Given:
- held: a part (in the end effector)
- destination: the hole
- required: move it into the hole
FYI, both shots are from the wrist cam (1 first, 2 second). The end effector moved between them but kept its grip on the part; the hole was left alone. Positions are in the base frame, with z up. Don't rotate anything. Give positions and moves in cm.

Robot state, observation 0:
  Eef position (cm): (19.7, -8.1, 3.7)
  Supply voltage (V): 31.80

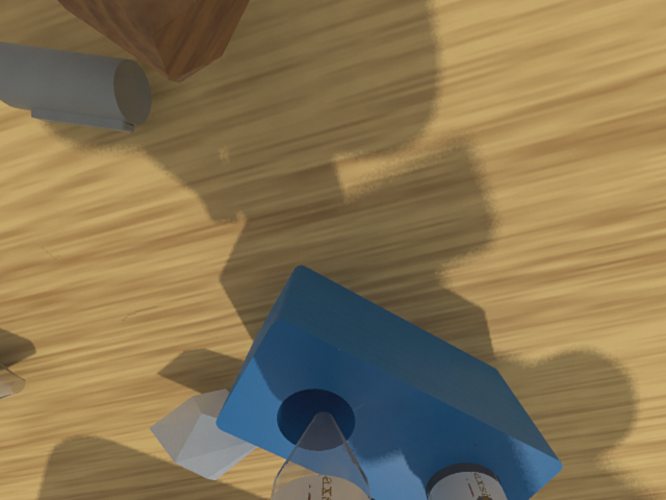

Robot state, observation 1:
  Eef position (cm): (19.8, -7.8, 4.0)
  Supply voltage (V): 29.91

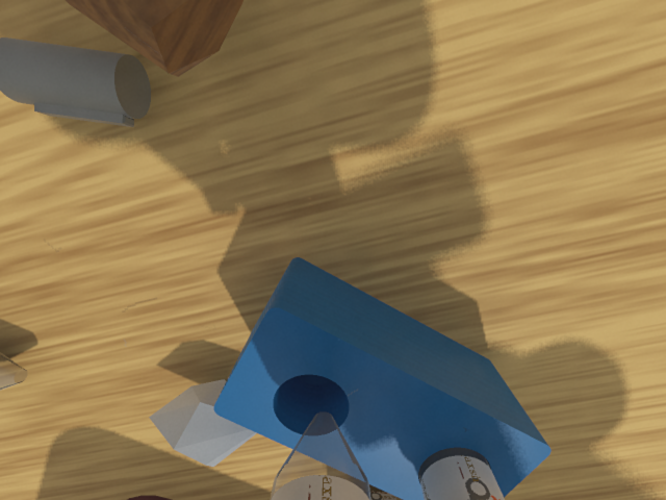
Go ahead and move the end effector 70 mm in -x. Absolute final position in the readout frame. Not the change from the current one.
(12.8, -7.8, 4.0)

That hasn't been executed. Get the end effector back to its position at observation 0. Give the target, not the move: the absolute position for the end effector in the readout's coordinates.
(19.7, -8.1, 3.7)
